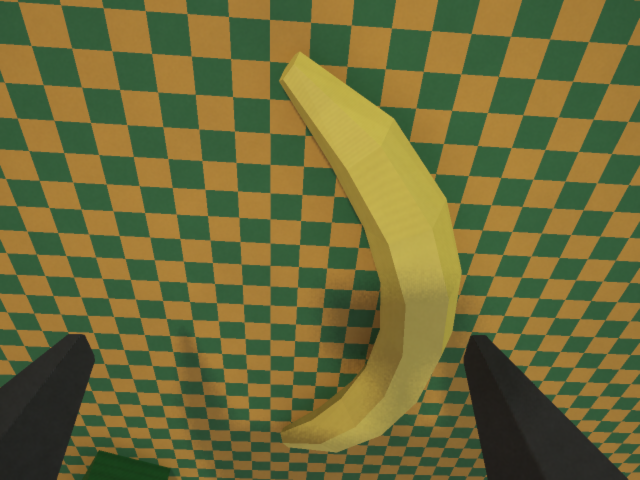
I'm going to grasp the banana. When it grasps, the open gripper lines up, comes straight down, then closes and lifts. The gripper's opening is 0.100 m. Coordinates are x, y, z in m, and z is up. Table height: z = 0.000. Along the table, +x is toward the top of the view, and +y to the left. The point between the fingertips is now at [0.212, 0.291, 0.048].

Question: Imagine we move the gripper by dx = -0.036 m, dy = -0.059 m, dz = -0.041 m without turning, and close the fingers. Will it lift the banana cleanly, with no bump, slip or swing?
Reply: Yes

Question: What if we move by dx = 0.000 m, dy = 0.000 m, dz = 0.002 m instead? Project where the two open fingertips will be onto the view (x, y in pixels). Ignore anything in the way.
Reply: [87, 351] and [468, 352]

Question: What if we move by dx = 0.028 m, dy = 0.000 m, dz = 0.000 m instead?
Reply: [51, 265] and [491, 267]

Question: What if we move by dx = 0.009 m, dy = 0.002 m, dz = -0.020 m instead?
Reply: [100, 268] and [448, 270]

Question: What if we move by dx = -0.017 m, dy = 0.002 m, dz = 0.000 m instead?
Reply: [101, 383] and [448, 384]

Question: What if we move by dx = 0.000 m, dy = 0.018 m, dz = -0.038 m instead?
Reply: [79, 252] and [382, 254]

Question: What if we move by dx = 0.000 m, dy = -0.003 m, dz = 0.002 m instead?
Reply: [97, 352] and [480, 353]

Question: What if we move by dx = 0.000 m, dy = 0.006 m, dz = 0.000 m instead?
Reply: [67, 345] and [444, 346]
